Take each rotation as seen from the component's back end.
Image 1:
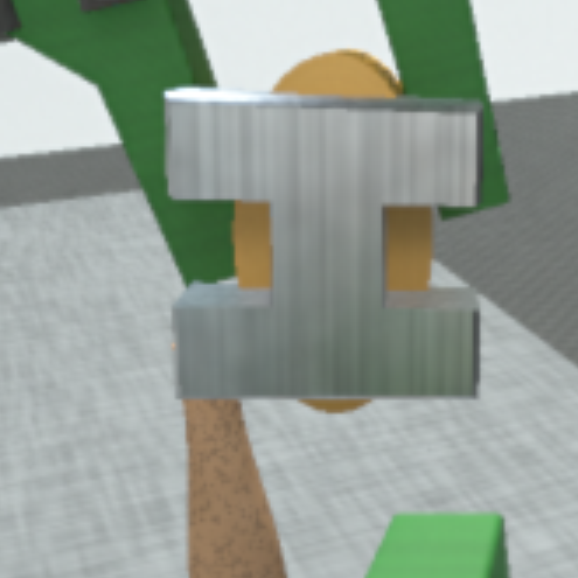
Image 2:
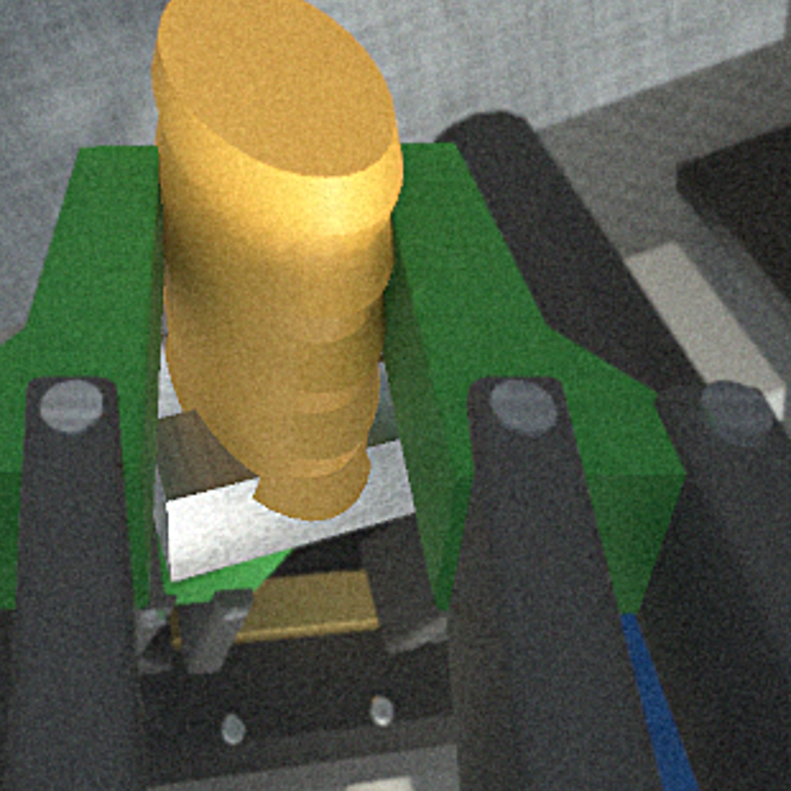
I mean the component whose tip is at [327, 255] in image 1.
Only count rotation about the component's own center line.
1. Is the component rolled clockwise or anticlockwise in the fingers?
Anticlockwise
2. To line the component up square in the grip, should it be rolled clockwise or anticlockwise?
Clockwise
